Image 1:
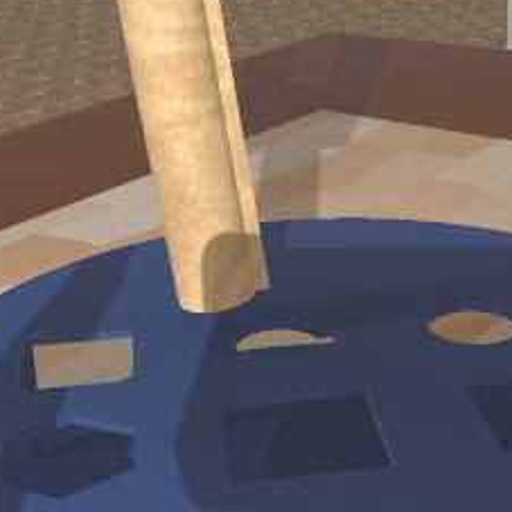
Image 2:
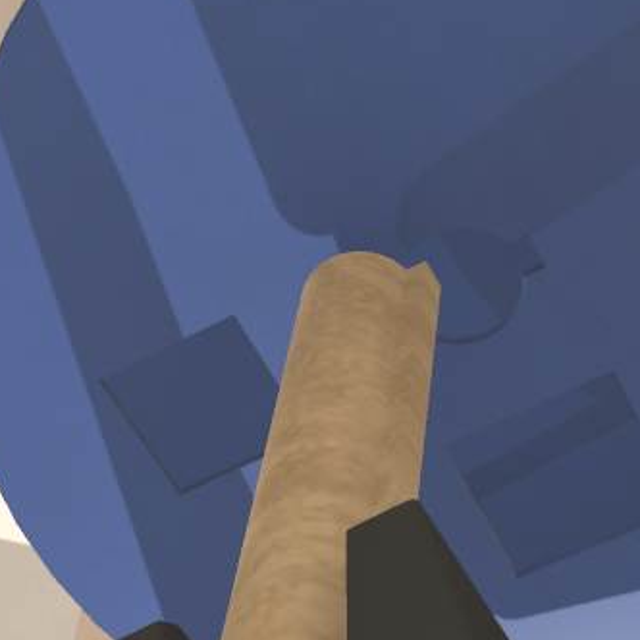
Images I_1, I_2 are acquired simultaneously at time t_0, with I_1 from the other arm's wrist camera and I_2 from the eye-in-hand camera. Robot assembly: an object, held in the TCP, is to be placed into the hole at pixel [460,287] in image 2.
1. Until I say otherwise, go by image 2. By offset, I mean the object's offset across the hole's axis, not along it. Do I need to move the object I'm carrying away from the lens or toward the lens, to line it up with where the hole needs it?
I need to move it away from the lens.
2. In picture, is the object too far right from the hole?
No
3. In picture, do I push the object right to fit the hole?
Yes
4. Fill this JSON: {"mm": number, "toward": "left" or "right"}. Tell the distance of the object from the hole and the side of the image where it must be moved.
{"mm": 11, "toward": "right"}
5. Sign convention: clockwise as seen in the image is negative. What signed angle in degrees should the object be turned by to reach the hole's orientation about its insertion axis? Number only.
-1.6
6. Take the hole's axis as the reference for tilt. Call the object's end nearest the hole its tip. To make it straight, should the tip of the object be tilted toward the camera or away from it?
The tip should be tilted 2.7° away from the camera.
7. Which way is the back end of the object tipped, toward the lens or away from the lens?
Away from the lens
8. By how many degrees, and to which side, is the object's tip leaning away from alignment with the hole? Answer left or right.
6.2 degrees, right
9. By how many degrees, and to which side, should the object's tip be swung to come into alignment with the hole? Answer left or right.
6.2 degrees, left
